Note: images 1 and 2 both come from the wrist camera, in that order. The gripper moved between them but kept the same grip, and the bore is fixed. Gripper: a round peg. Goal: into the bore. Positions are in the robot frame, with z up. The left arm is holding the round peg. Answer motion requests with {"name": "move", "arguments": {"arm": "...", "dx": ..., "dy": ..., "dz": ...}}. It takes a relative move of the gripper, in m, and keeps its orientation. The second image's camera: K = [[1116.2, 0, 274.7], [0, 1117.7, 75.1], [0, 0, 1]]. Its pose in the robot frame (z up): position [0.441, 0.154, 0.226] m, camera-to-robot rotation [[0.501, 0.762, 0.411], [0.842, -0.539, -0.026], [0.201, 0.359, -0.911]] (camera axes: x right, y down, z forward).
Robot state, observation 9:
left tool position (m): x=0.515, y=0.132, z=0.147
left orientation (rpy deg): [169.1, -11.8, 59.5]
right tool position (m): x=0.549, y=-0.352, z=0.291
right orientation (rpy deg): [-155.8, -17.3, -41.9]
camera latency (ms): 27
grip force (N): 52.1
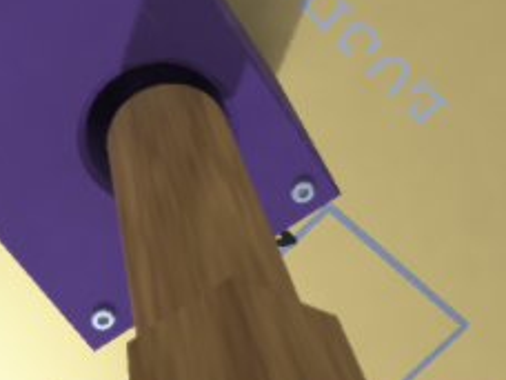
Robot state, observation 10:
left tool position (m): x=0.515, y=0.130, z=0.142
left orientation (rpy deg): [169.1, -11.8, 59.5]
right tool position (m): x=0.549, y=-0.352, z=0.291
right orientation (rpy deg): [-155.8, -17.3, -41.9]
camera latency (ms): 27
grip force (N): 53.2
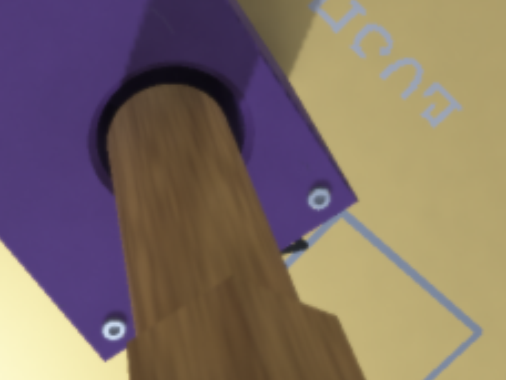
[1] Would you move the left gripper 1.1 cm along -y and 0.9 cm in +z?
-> {"name": "move", "arguments": {"arm": "left", "dx": 0.000, "dy": -0.011, "dz": 0.009}}
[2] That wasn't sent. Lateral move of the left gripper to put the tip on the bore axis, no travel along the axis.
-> {"name": "move", "arguments": {"arm": "left", "dx": 0.001, "dy": 0.000, "dz": 0.000}}
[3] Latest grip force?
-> 53.2 N
